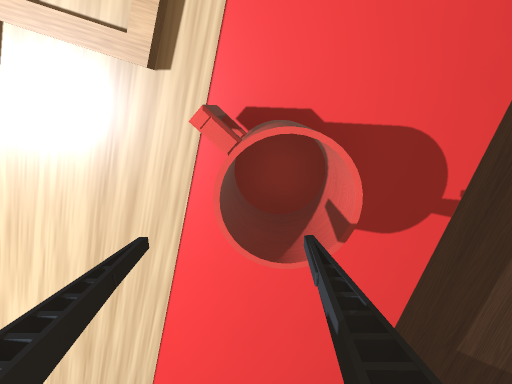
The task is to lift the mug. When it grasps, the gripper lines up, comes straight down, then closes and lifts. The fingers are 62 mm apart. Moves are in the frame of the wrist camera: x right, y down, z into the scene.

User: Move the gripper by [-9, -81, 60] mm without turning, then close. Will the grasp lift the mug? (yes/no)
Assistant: no

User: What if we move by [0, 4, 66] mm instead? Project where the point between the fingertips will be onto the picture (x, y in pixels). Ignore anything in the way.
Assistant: [236, 230]

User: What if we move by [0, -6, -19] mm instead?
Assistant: [219, 231]

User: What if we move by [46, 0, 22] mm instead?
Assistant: [328, 233]

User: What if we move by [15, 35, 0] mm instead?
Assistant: [264, 328]
